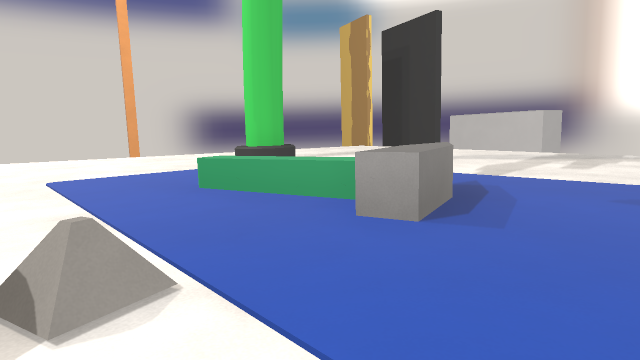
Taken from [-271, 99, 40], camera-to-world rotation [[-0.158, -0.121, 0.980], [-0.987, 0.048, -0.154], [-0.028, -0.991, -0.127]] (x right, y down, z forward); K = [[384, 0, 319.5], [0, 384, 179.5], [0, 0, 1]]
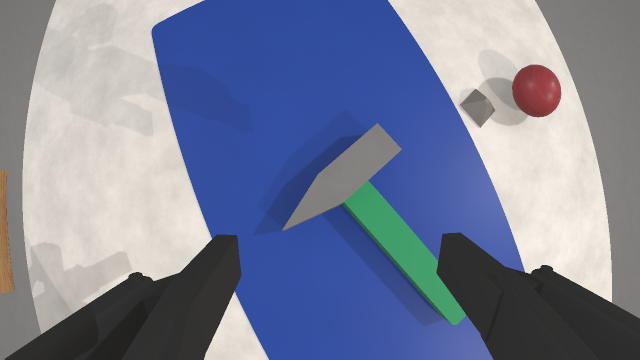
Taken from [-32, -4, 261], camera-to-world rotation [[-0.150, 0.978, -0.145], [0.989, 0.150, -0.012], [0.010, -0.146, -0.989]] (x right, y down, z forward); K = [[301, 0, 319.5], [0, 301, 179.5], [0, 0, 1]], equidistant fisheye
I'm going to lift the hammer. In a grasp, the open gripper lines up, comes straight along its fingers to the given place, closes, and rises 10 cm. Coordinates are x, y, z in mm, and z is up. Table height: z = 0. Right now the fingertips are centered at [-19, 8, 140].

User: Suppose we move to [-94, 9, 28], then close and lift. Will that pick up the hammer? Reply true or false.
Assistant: false

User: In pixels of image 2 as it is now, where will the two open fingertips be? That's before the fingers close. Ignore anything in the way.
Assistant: [292, 148] and [394, 149]

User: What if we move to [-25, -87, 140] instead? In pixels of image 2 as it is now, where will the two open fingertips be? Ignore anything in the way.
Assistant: [74, 203] and [216, 209]

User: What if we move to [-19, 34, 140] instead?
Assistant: [302, 267] and [489, 258]
